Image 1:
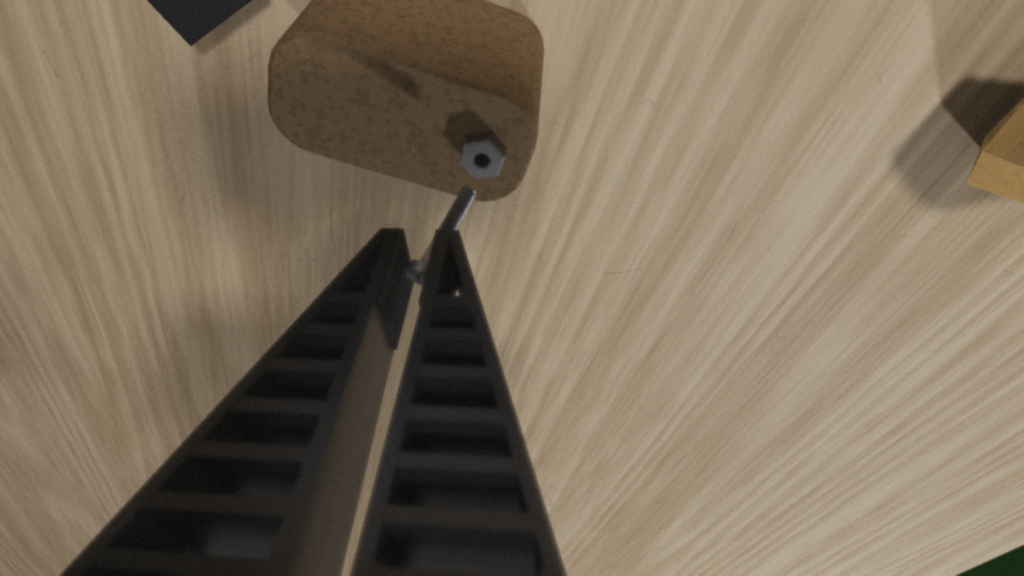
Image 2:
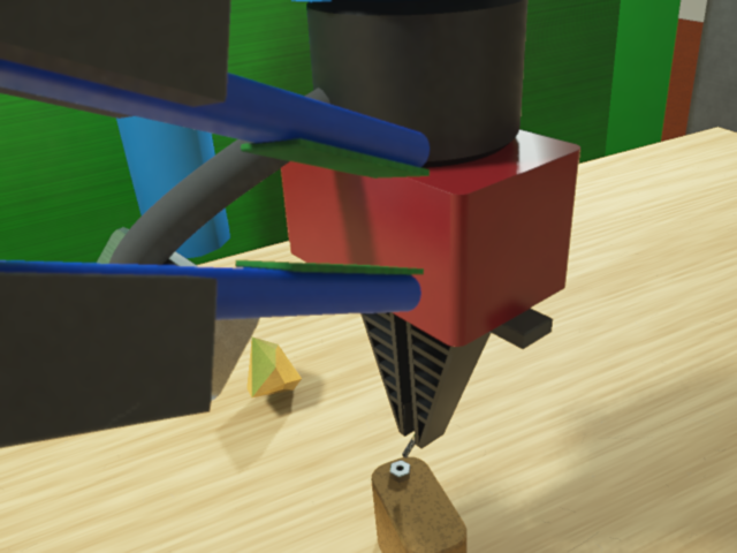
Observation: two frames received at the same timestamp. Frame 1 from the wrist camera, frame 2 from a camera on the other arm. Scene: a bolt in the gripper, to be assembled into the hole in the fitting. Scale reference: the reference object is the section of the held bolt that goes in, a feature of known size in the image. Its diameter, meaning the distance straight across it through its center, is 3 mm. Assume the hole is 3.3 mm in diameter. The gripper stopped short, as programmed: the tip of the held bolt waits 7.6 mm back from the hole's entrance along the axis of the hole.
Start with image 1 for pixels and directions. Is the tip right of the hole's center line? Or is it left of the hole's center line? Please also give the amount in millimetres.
Left, 1.2 mm
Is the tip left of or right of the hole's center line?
Left
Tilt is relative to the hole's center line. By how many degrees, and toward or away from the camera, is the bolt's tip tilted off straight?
21 degrees, toward the camera.
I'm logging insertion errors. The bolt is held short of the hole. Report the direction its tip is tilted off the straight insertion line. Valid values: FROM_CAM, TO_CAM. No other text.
TO_CAM
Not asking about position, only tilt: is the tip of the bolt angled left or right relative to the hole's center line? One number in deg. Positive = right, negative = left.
16
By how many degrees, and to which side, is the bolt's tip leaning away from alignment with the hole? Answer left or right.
16 degrees, right
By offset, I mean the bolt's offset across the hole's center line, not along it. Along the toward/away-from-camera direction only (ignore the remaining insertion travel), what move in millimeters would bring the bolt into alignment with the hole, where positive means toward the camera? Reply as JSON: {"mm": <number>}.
{"mm": 2.0}
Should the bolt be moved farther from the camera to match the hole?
No
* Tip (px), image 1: (469, 190)
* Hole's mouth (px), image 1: (481, 161)
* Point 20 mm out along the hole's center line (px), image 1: (469, 224)
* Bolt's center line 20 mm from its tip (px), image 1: (421, 274)
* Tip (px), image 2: (404, 455)
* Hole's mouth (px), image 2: (399, 468)
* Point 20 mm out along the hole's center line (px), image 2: (397, 433)
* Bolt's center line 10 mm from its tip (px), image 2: (413, 440)
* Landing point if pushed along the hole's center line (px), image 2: (405, 468)
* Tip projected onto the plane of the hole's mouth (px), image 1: (473, 168)
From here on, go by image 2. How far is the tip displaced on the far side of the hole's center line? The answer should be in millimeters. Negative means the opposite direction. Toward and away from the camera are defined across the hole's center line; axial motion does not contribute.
-0.2
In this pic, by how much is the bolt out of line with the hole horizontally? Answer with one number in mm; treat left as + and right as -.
-2.4 mm
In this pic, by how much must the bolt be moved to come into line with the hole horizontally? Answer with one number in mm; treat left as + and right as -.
+2.4 mm
